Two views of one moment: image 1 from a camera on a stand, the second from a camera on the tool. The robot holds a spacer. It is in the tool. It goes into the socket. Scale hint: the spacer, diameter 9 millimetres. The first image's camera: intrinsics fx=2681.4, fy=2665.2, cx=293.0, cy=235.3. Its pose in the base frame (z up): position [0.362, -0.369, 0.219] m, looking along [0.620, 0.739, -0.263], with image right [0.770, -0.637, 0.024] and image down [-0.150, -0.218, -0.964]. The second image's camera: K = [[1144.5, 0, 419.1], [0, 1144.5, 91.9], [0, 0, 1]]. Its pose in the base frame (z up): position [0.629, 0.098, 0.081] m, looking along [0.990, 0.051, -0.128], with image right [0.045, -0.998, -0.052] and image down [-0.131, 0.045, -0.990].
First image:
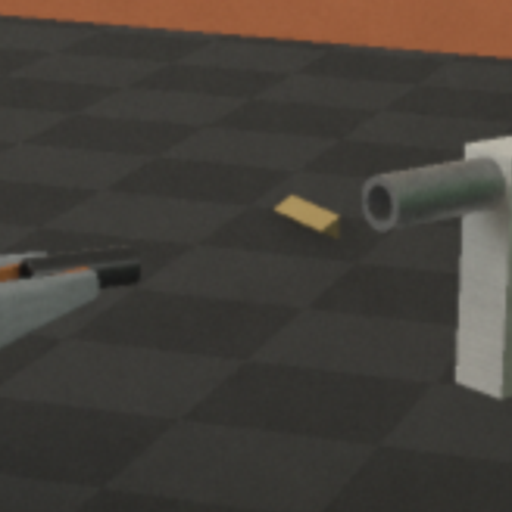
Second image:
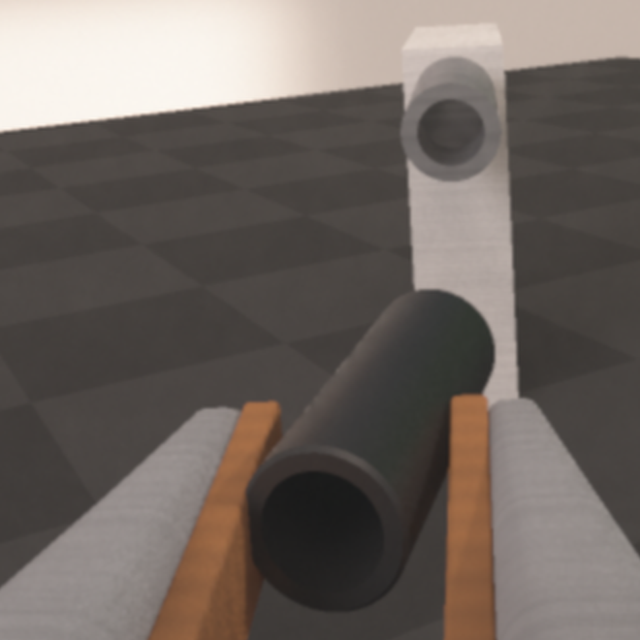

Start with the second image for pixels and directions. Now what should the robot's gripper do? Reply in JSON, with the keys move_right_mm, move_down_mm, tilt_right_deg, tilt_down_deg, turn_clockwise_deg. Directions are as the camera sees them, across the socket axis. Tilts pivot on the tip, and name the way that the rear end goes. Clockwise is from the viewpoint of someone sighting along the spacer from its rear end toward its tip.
{"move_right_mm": -0.1, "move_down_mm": -3.4, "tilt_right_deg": 11, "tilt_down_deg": -1, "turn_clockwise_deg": 0}
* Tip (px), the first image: [132, 264]
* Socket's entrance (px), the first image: [379, 203]
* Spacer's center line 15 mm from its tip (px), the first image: [71, 272]
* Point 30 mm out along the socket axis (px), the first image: [284, 221]
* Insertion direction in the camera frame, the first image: [0.77, -0.15, 0.62]
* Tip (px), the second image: [434, 348]
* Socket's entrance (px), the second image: [450, 132]
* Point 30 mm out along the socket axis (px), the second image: [446, 177]
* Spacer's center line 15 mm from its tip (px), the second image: [379, 437]
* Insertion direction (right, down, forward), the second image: [0.04, -0.13, 0.99]
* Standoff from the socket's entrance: 75 mm
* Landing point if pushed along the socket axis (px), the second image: [451, 157]
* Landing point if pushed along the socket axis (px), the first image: [379, 216]
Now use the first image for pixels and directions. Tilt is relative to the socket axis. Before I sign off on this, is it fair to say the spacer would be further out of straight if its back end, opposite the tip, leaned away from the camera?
Yes
